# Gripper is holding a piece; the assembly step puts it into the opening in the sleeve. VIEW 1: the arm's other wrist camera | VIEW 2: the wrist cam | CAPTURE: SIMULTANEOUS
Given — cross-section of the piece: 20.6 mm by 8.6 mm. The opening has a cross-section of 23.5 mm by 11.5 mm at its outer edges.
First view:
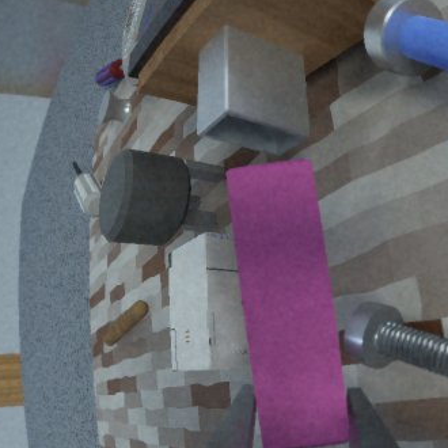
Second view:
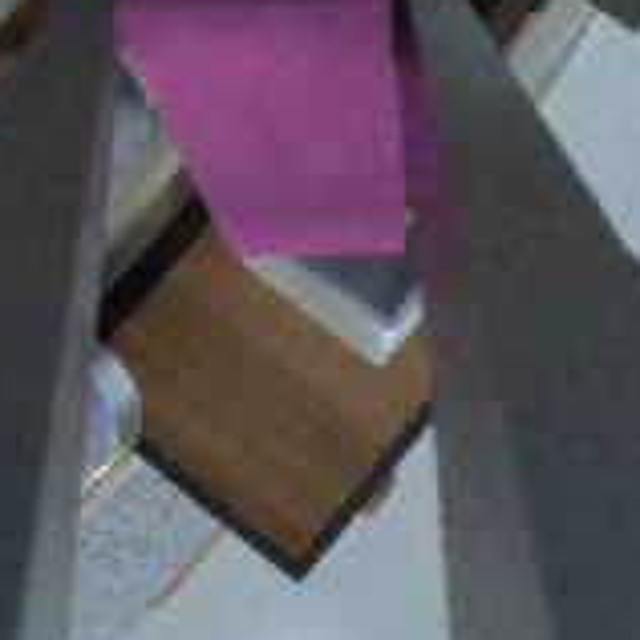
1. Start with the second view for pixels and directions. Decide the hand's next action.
Swing the piece's back end 5 degrees to the right and 3 degrees toward the bottom of the picture, pivoting on its tip. Roll it 39 degrees clockwise, as seen from its back end. Shift the piece 3.3 mm to the right and 1.7 mm toward the top of the picture. Then push it straight in.

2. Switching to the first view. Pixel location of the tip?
(268, 167)

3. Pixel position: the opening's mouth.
(254, 135)

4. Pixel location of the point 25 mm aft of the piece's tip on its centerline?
(282, 263)

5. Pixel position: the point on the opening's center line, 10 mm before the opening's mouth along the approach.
(255, 169)

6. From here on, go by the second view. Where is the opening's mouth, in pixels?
(344, 230)

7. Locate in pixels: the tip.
(319, 223)

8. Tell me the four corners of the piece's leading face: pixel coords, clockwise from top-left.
(244, 201), (394, 196), (395, 245), (243, 249)

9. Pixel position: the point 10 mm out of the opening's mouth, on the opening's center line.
(346, 210)

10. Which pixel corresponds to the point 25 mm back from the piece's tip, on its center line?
(300, 152)

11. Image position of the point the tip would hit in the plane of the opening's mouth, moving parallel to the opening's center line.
(318, 243)

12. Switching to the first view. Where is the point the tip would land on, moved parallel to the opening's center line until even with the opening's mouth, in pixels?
(267, 131)
